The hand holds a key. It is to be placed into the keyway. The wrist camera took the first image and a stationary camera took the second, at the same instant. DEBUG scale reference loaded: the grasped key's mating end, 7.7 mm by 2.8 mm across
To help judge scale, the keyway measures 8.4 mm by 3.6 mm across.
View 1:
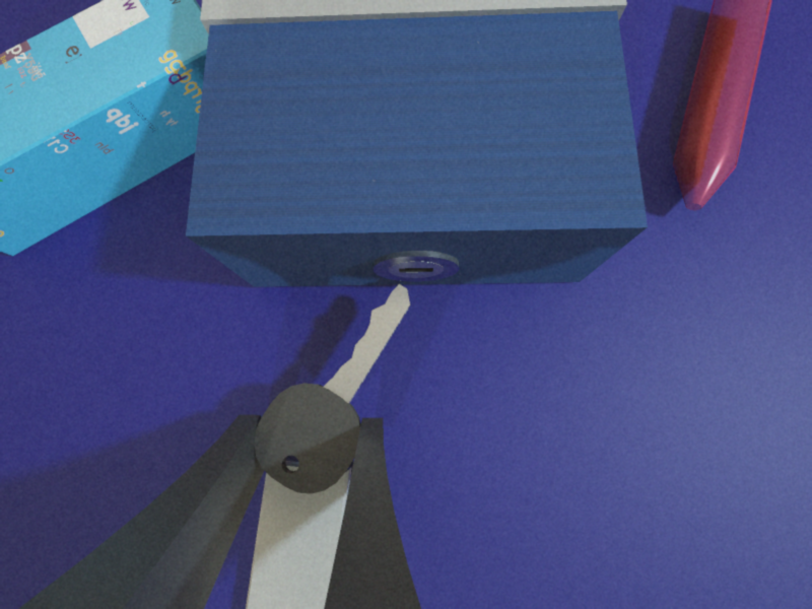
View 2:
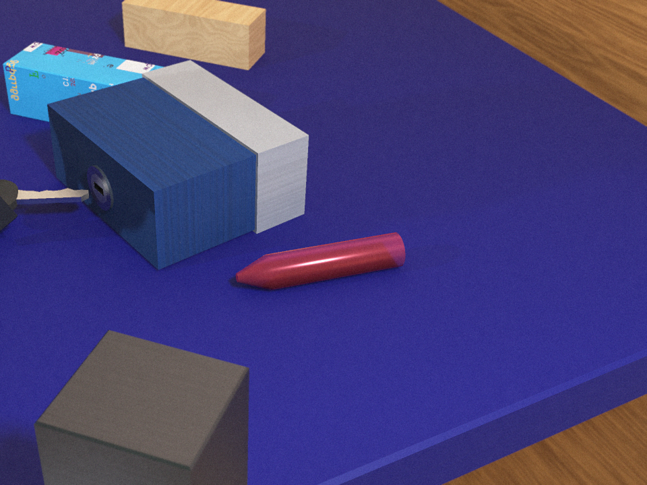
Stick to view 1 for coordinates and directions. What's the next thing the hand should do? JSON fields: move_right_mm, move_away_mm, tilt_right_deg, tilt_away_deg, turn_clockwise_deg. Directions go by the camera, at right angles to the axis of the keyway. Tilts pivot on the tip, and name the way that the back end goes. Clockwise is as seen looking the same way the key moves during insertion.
{"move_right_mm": 3.3, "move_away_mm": -3.4, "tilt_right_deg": 32, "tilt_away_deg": -2, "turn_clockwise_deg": -3}
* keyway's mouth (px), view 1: (416, 270)
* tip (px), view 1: (403, 287)
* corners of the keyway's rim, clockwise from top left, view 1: (398, 268), (433, 267), (433, 271), (399, 272)
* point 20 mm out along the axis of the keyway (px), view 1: (417, 350)
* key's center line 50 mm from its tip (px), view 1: (290, 465)
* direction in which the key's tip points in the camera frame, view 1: [0.52, -0.83, 0.17]
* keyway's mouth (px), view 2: (98, 188)
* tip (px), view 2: (88, 194)
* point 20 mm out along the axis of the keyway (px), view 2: (57, 202)
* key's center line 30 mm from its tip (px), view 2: (19, 196)
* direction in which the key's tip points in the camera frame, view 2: [0.99, -0.05, 0.15]
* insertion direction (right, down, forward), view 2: [0.76, -0.34, 0.55]
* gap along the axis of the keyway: 4 mm
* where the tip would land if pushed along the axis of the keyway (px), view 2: (95, 191)
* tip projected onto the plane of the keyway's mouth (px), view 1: (403, 274)
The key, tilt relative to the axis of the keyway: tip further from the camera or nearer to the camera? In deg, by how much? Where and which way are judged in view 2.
nearer, 27 degrees
